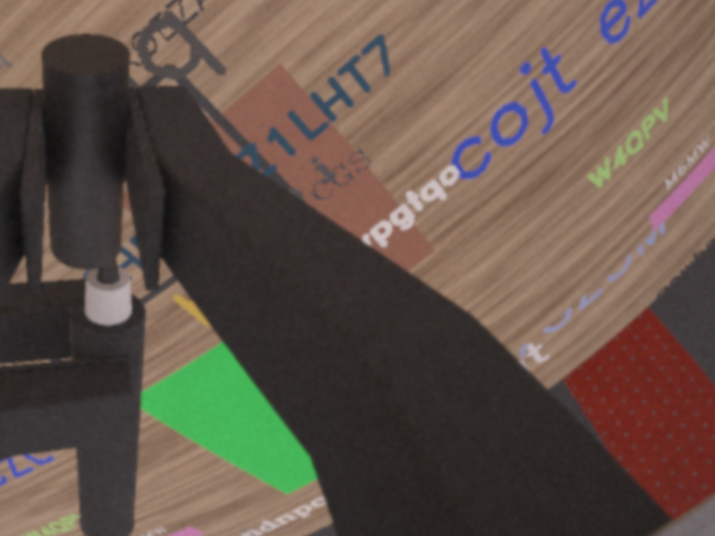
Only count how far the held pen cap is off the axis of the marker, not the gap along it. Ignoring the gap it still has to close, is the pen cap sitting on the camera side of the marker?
Yes
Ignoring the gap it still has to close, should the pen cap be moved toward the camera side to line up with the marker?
No
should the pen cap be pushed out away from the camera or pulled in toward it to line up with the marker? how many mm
pushed out away from the camera, 1.4 mm
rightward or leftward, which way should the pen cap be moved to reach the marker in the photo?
rightward
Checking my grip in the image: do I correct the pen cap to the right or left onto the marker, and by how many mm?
Right, 4.6 mm
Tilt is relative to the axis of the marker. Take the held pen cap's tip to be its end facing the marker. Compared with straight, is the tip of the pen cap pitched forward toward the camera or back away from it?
The tip is pitched back away from the camera.
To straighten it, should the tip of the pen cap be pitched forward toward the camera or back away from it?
The tip should be pitched forward toward the camera.
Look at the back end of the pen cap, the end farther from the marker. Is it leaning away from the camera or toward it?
Toward it
